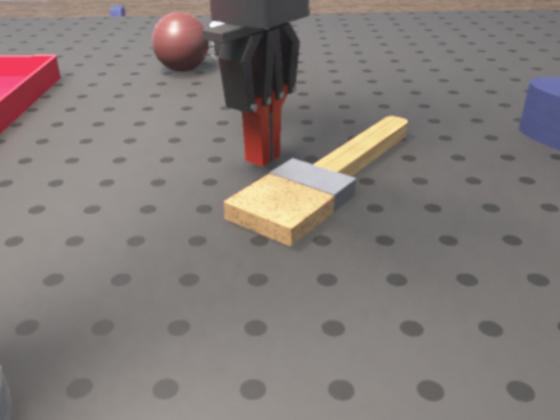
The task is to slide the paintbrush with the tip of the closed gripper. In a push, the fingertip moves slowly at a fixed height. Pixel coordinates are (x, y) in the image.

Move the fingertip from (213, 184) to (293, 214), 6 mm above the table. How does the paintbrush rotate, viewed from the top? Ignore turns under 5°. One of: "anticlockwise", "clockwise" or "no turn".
anticlockwise
